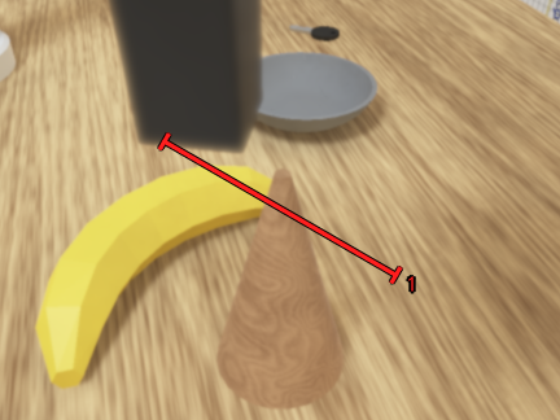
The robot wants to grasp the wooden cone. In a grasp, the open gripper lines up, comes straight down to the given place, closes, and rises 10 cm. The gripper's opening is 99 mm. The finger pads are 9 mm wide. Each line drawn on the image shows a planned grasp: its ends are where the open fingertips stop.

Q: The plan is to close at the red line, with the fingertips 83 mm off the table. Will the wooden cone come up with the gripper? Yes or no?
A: No
